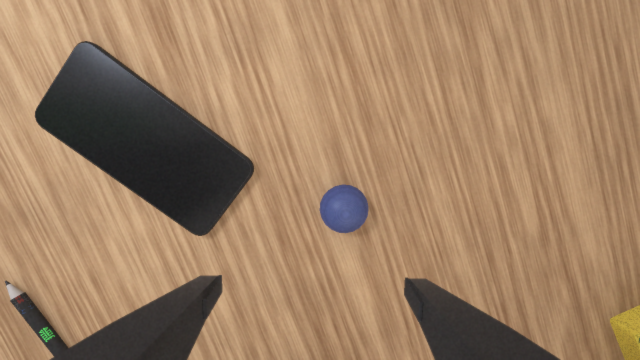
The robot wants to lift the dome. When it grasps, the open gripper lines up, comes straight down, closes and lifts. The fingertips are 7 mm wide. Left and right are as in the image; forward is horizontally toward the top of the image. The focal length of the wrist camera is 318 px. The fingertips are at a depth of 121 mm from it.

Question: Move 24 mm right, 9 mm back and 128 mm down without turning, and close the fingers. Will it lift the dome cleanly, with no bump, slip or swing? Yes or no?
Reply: No

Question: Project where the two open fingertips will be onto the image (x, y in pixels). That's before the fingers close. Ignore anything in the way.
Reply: [302, 216] and [389, 217]
